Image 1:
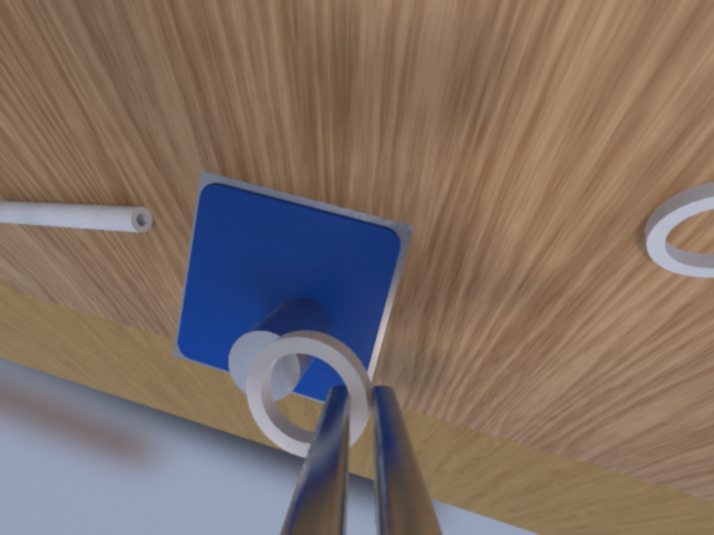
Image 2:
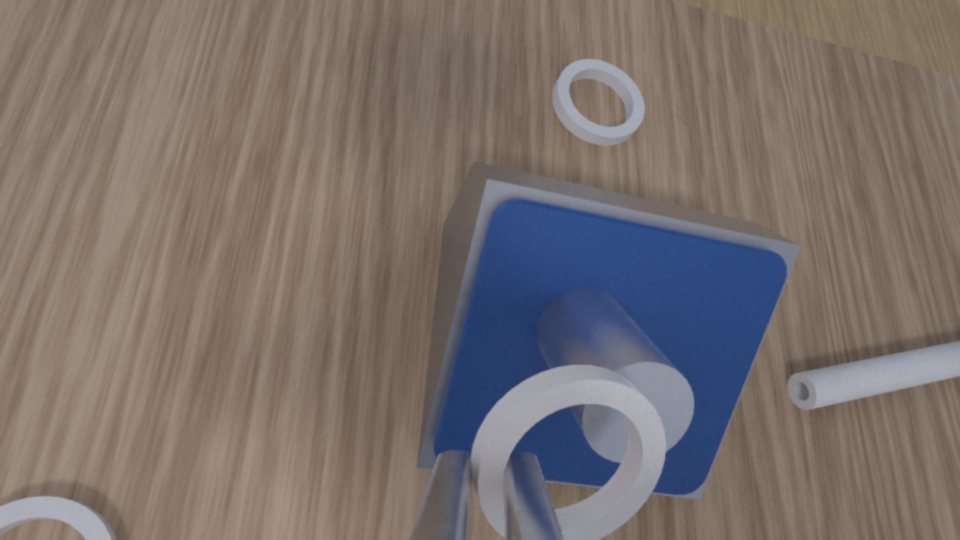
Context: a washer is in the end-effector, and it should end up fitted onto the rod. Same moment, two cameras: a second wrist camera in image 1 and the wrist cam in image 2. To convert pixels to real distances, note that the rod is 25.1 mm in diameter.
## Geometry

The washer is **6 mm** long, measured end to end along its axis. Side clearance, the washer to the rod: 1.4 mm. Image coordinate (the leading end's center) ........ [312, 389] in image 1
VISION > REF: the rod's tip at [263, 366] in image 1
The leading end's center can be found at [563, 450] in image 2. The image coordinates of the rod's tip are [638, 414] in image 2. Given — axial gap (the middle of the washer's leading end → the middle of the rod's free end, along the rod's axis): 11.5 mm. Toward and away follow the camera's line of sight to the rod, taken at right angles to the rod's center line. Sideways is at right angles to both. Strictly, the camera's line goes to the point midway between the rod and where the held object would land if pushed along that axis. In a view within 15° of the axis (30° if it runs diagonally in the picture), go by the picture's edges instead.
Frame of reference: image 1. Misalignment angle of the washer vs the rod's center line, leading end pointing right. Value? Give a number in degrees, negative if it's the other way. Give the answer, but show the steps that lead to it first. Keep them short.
Leading end at [312, 389]
10 mm back along its center line: [299, 405]
If it were straight, that would be at [302, 406]
The difference has a component of 3.3 px left
At about 3.6 px/mm, that's 3.3 / 3.6 = 0.9 mm
Its rear end leans asin(0.9 / 10) = 5° that way, so its leading end points right
Answer: 5
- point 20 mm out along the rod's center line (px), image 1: [237, 395]
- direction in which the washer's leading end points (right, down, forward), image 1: [0.28, -0.18, 0.94]
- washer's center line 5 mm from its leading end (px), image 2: [572, 465]
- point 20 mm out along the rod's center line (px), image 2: [678, 471]
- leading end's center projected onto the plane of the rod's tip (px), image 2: [548, 418]
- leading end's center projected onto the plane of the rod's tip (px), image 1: [321, 373]
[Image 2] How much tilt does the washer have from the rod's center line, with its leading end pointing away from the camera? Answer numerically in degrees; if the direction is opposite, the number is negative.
-3
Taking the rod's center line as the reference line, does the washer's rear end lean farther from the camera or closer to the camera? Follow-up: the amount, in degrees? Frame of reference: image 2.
farther, 3°
